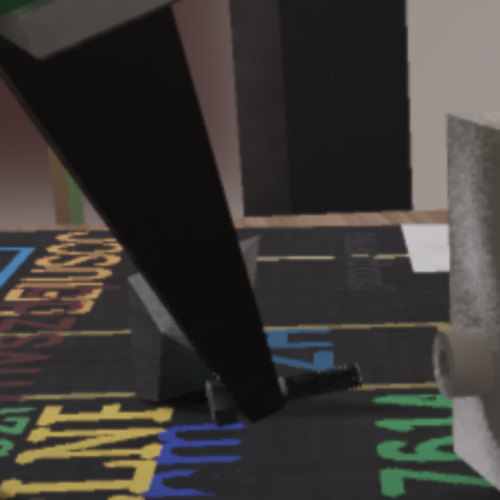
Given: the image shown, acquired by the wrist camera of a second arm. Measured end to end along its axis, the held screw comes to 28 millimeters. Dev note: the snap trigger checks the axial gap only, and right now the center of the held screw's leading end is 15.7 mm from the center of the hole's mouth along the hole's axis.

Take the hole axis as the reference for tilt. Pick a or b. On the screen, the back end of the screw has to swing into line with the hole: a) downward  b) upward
b

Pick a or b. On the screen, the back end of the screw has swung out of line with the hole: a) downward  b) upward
a

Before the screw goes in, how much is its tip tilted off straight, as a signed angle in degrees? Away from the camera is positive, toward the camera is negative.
-5°

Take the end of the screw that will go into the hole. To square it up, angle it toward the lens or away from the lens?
Away from the lens

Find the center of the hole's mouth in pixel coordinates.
x=444, y=365

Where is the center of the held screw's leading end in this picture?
x=358, y=374

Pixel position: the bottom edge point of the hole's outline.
x=445, y=380

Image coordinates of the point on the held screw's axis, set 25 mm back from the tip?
x=227, y=401

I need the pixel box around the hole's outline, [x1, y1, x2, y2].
[438, 349, 449, 380]

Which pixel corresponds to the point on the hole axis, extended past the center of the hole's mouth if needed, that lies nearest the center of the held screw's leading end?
x=364, y=372

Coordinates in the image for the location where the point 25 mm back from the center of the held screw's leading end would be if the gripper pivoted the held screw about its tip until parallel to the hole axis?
x=226, y=387

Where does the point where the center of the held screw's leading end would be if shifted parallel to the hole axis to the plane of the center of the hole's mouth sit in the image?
x=437, y=367

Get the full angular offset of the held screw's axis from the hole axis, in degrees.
8°
